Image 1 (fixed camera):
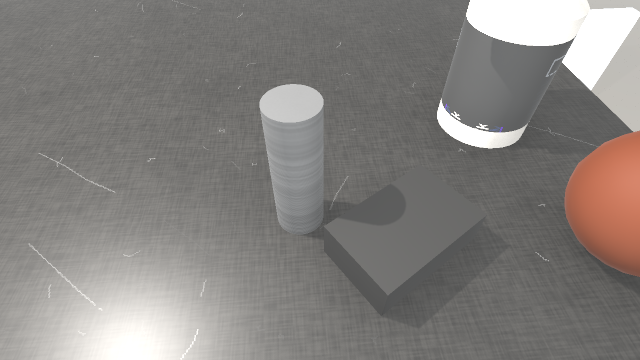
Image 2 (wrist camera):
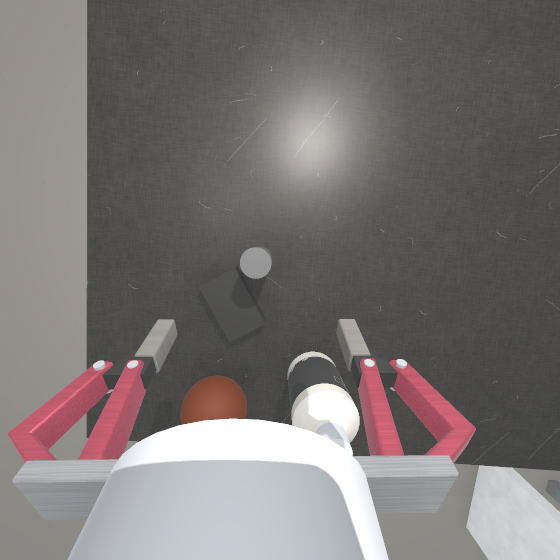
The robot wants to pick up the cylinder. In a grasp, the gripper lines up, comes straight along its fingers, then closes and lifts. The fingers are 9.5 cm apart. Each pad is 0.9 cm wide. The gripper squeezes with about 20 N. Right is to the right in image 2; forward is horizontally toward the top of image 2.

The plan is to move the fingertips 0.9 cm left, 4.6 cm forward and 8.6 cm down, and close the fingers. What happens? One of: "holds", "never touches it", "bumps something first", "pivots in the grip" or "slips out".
slips out

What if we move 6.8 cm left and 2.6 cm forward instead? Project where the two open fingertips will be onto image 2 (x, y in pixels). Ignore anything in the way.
(53, 284) and (220, 285)

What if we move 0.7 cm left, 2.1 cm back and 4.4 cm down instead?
(189, 335) and (313, 335)

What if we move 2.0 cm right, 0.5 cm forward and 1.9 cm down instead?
(217, 311) and (360, 311)

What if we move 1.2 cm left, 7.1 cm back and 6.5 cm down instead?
(194, 383) and (303, 382)

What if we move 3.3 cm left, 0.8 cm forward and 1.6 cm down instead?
(132, 308) and (280, 308)

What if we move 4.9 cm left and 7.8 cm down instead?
(152, 300) and (261, 300)

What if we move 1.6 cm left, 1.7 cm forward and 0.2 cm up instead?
(145, 299) and (311, 299)
